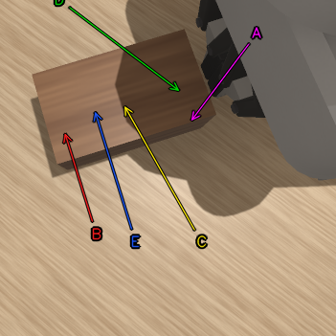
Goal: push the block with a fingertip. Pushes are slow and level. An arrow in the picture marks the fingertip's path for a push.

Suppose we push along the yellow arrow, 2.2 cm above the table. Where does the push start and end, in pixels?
From (194, 229) to (125, 107)

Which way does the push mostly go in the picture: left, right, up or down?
up

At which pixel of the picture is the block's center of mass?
(122, 103)

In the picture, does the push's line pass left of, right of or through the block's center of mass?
Through it

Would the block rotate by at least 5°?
No.
